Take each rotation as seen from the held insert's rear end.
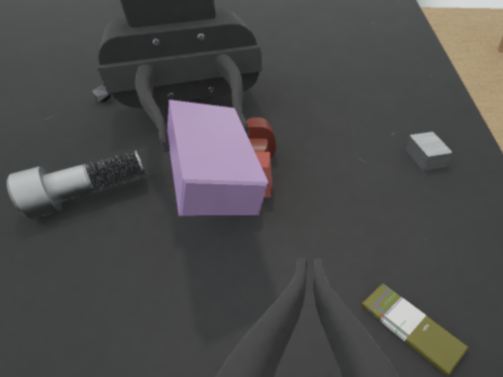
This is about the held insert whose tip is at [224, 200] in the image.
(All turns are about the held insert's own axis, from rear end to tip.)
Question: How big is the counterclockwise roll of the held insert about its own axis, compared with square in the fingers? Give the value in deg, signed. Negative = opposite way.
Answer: 18
